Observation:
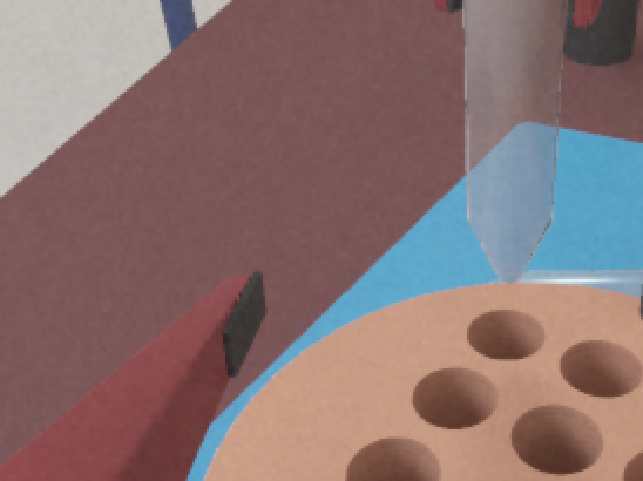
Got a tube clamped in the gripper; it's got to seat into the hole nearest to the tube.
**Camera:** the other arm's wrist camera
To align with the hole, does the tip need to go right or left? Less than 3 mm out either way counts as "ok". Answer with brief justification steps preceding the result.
Tip at x=508, y=277, hole at x=505, y=334
Gap along the axis ≈ 27.1 mm
Pushed straight in, it lands at x=507, y=338
Its miss has a component of 1.8 px right
Scale that way ≈ 2.8 px/mm
Offset = 1.8 / 2.8 = 0.6 mm
Answer: ok
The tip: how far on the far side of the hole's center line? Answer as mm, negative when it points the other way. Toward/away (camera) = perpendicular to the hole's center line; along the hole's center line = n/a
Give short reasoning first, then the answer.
Tip at x=508, y=277, hole at x=505, y=334
Gap along the axis ≈ 27.1 mm
Pushed straight in, it lands at x=507, y=338
Its miss has a component of 4.6 px closer to the camera
Scale that way ≈ 1.82 px/mm
Offset = 4.6 / 1.82 = 2.5 mm
Answer: -2.5
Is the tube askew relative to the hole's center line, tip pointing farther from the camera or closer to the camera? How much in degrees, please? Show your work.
If it were straight, the tube would be seen about 54° from end-on
It's seen about 54° from end-on
Its back end leans 54 - 54 = 0°
Answer: 0°
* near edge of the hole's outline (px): x=505, y=360
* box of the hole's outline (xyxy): [467, 309, 545, 360]
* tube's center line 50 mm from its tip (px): x=511, y=144
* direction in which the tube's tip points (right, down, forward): [0.03, 0.83, 0.56]
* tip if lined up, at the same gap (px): x=507, y=272
